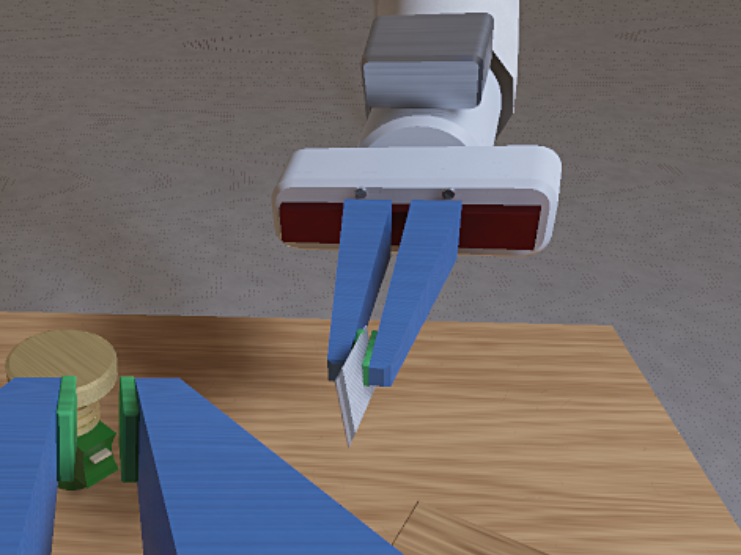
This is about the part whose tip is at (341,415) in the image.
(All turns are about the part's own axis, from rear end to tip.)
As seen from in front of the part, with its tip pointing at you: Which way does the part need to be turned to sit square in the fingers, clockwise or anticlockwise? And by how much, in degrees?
13° clockwise

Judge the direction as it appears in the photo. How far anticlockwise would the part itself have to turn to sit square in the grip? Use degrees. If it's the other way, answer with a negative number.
-13

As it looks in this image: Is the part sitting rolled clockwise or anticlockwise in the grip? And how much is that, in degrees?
13° anticlockwise
